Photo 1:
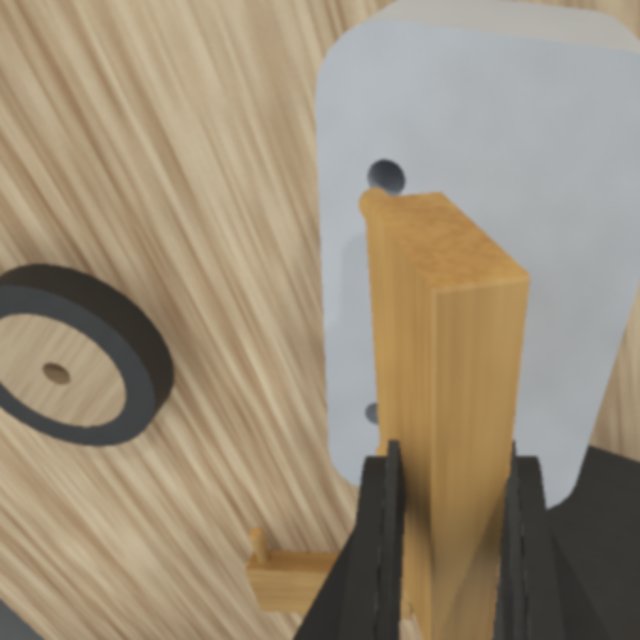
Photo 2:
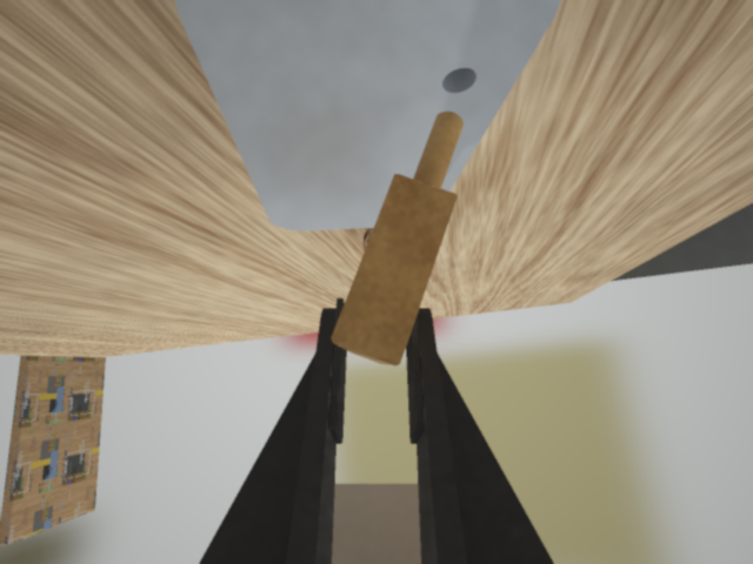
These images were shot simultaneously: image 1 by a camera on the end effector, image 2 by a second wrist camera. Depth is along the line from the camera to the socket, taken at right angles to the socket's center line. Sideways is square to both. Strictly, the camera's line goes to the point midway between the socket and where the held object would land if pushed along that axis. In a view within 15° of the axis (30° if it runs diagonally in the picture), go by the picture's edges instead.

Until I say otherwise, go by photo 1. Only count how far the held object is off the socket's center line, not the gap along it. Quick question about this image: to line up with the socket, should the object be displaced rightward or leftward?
It should be displaced leftward.

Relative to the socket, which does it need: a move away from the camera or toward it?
toward

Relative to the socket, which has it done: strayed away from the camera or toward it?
away

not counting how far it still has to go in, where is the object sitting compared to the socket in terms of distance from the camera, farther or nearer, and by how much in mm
farther, 0.8 mm

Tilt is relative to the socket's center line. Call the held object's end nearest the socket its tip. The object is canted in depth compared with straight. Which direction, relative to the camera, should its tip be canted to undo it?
Toward the camera

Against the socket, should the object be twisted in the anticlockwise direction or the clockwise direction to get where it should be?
clockwise

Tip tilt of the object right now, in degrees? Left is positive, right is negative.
+23.1°

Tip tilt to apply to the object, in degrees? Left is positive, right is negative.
-23.1°
